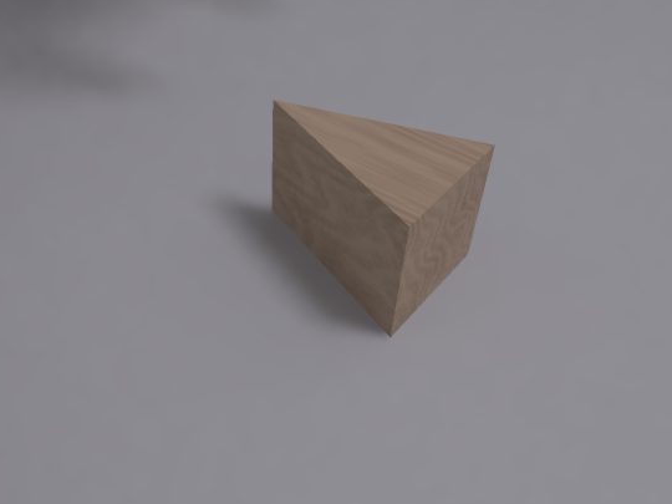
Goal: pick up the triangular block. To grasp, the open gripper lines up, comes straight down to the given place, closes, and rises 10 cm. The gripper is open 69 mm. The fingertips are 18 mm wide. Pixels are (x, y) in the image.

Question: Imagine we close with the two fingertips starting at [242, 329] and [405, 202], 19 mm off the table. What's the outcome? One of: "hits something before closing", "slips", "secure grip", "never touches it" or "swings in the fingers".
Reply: hits something before closing
